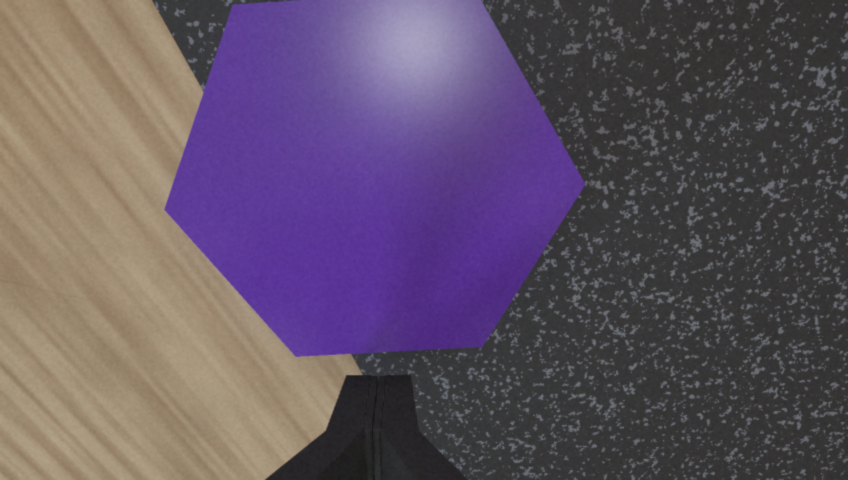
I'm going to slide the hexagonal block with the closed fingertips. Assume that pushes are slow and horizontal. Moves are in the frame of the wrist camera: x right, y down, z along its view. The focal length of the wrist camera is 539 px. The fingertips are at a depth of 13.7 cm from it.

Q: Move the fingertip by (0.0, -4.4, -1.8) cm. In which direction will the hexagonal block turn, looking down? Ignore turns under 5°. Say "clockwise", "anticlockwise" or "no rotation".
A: no rotation

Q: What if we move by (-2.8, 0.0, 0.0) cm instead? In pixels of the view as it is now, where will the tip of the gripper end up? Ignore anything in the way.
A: (268, 403)

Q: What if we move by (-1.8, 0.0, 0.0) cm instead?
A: (308, 403)
